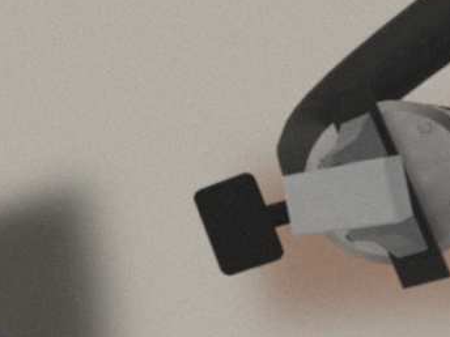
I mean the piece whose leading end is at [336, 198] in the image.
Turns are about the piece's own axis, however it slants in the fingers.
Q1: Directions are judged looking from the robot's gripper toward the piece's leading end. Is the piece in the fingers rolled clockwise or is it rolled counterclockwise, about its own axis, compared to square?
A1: Counterclockwise

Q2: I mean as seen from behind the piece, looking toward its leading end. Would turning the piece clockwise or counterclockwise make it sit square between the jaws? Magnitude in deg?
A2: Clockwise, 11°

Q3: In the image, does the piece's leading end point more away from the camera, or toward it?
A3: Toward
